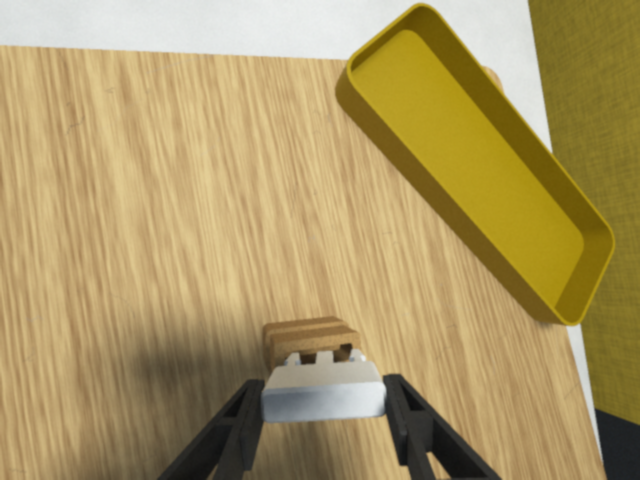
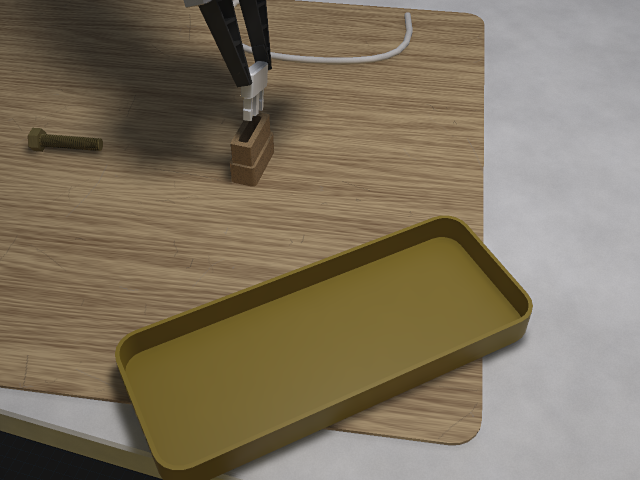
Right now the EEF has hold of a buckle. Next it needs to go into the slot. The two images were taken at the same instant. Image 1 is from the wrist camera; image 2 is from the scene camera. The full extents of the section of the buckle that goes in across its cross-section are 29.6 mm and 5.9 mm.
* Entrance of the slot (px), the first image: [320, 355]
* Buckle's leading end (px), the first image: [325, 358]
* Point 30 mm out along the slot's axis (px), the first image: [347, 382]
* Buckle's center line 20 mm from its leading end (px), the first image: [324, 381]
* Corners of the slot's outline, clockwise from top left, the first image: [284, 352], [352, 342], [353, 359], [285, 370]
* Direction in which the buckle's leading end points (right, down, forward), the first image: [0.04, 0.09, 0.99]
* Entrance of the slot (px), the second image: [250, 128]
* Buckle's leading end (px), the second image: [253, 114]
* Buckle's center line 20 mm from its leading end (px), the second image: [254, 87]
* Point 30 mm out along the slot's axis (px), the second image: [247, 94]
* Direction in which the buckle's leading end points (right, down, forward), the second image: [-0.08, 0.87, 0.48]
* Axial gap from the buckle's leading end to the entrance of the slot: 12.1 mm
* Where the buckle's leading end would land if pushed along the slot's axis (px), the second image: [254, 128]
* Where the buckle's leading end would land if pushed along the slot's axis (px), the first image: [316, 350]
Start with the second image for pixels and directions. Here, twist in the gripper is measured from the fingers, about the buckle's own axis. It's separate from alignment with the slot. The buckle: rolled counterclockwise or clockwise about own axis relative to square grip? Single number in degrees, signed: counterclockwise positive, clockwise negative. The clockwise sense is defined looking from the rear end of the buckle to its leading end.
1
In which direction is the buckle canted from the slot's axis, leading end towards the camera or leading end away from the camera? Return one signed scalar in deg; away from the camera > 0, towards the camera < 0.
-18
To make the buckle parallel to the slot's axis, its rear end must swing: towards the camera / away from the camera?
Towards
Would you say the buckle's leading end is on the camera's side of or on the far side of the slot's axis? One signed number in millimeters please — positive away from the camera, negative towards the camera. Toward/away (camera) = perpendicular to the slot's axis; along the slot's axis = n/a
0.3
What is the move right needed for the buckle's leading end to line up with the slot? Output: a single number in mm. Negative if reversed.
-2.9
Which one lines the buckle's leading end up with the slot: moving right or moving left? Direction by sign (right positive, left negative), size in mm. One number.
-2.9
